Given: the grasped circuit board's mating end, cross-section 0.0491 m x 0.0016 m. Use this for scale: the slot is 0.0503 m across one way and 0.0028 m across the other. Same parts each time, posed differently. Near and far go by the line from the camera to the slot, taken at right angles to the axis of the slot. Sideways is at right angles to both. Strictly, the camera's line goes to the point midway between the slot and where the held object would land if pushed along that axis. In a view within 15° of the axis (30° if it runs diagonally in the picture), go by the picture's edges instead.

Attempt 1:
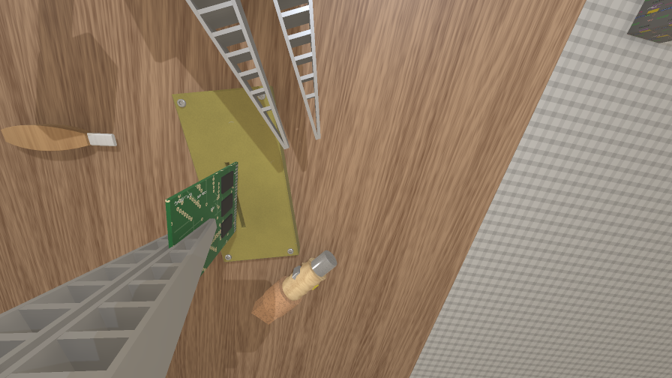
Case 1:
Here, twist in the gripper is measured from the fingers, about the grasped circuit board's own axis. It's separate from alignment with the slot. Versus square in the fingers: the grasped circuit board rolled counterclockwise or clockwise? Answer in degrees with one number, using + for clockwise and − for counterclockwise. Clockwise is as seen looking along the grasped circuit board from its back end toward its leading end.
9

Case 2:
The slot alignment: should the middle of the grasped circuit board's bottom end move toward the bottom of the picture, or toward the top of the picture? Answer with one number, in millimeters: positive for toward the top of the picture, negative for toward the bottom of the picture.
-4.4

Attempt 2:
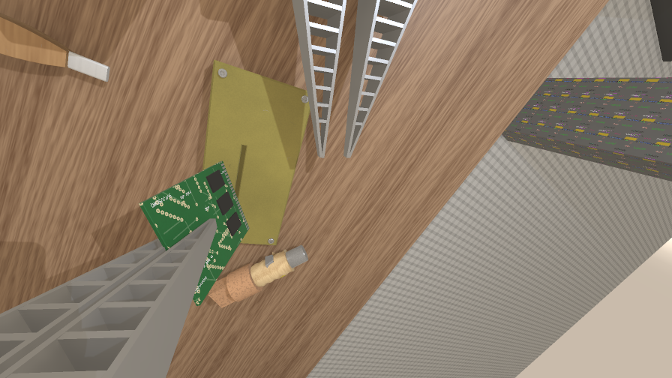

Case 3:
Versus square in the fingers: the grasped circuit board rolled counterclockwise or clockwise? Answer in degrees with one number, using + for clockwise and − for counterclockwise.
-12

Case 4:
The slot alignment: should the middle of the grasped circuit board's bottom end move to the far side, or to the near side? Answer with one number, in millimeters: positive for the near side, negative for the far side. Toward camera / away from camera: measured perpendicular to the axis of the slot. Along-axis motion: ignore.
6.0

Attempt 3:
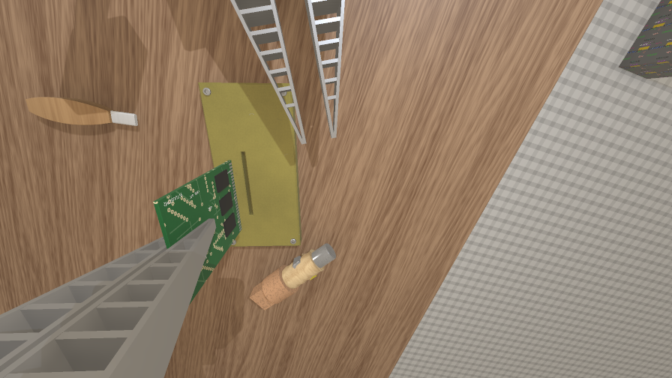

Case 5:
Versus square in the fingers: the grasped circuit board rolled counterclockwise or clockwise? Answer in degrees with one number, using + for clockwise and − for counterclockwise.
0

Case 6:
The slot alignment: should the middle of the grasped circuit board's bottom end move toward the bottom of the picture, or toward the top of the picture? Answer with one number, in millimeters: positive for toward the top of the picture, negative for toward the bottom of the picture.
0.0

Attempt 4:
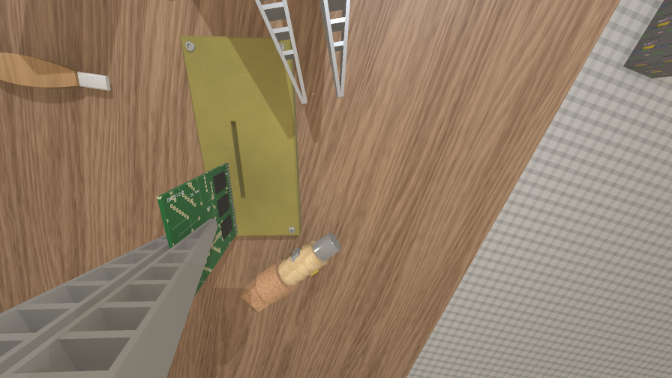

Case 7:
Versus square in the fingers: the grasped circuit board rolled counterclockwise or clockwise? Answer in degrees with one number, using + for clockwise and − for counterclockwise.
0

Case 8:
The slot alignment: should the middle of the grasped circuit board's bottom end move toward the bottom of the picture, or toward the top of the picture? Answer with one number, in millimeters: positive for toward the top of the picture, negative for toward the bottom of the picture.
24.0

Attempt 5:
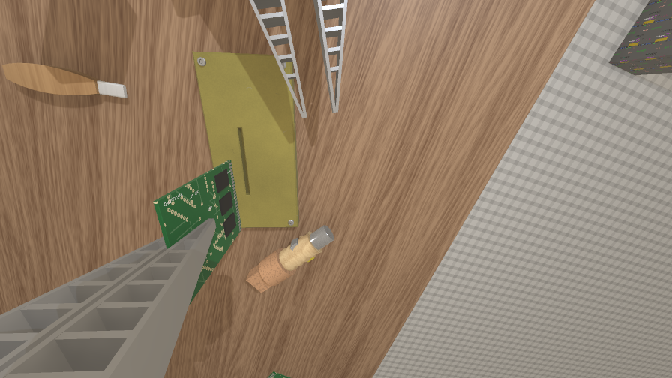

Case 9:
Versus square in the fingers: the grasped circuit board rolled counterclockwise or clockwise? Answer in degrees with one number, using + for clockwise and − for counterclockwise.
0

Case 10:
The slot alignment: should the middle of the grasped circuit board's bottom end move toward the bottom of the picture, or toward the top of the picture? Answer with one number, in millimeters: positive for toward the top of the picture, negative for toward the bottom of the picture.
16.0

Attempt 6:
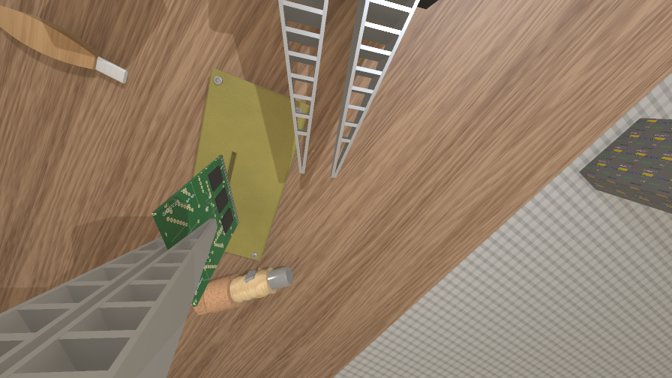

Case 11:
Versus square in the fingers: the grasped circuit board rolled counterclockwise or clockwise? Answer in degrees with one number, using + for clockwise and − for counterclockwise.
-1

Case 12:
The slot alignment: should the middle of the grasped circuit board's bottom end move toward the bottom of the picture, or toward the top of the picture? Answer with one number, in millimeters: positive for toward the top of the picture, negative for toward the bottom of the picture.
-0.6

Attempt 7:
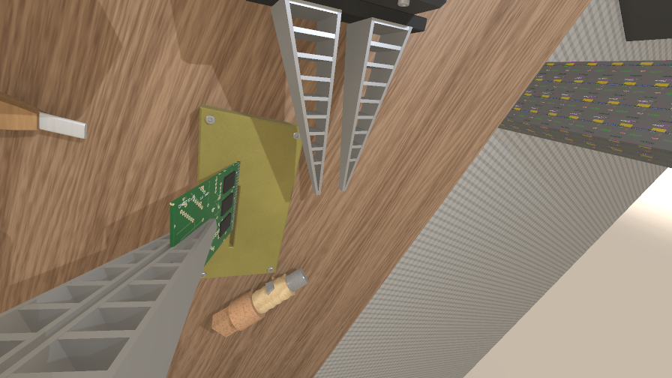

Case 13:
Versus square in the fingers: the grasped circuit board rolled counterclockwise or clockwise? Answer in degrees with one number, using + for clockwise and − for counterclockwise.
14

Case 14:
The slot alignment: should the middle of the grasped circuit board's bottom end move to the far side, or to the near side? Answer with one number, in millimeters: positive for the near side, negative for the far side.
-18.1
